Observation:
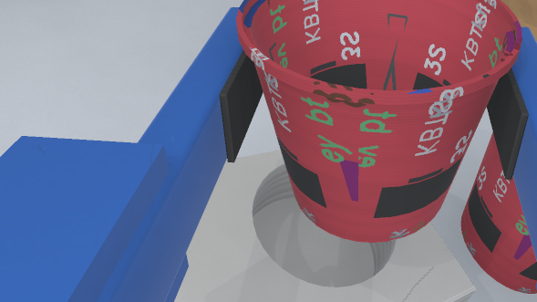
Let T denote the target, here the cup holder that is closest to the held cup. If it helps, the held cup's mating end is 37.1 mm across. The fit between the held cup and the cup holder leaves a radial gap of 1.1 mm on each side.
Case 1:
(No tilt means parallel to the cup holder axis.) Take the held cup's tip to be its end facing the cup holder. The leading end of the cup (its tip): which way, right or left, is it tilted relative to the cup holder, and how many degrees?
Right, 16.6°

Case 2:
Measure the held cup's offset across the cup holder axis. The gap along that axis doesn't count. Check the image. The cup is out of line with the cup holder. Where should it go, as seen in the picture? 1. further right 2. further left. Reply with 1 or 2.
2
